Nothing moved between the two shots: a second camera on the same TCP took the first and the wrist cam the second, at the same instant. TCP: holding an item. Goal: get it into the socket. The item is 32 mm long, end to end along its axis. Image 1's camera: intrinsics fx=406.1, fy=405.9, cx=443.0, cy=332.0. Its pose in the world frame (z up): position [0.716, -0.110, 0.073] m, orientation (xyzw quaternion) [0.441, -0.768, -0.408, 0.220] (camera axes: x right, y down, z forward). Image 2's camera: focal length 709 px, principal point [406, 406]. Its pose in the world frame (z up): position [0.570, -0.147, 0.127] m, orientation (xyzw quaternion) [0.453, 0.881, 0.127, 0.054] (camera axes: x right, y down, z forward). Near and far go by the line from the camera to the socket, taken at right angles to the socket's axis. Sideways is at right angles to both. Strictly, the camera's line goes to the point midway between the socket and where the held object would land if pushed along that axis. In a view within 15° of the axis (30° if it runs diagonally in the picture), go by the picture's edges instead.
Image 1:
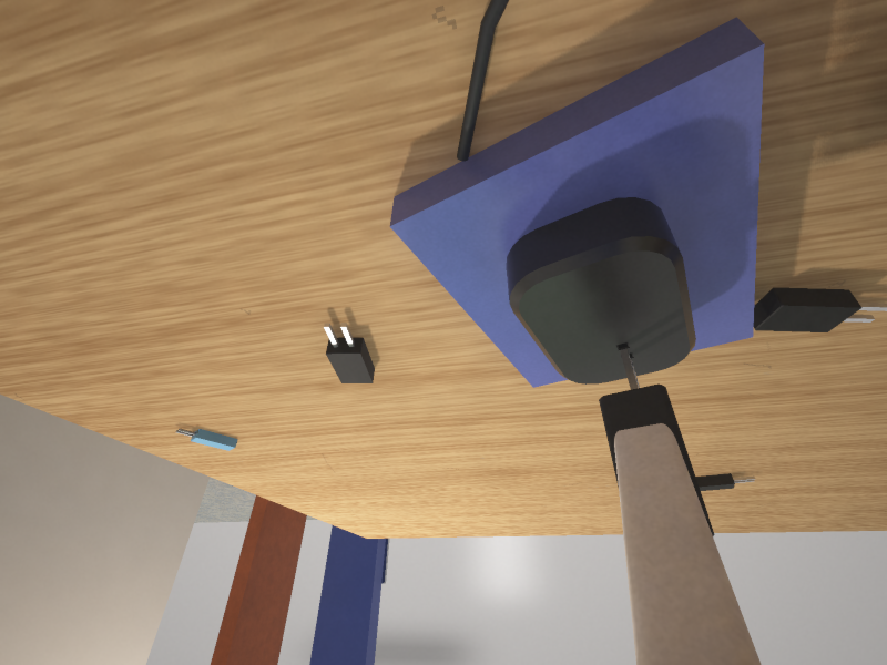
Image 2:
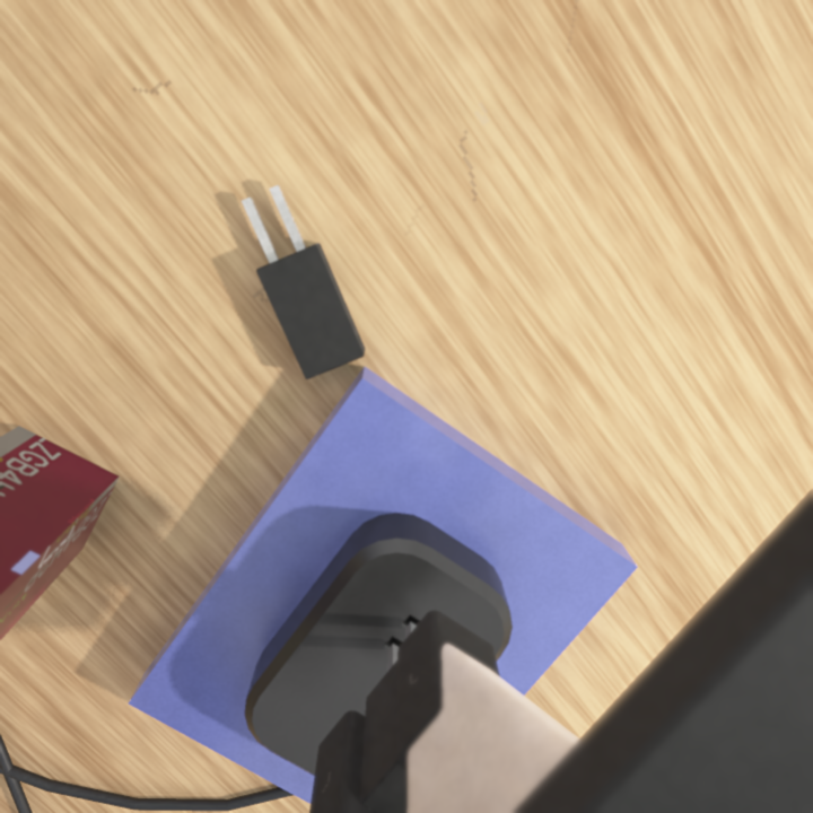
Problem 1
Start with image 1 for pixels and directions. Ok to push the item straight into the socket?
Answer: Yes. It's lined up and straight, so guide it straight in.
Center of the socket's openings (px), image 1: [625, 351]
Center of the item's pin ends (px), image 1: [626, 356]
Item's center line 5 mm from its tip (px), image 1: [631, 375]
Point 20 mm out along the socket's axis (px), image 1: [648, 434]
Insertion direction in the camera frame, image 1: [0.02, -0.82, 0.57]
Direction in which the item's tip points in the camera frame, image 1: [0.02, -0.82, 0.57]
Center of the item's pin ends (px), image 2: [402, 638]
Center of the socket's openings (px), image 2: [402, 633]
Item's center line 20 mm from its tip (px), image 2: [404, 721]
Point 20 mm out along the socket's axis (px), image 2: [404, 715]
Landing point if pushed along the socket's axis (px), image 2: [402, 633]
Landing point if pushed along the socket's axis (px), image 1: [625, 351]
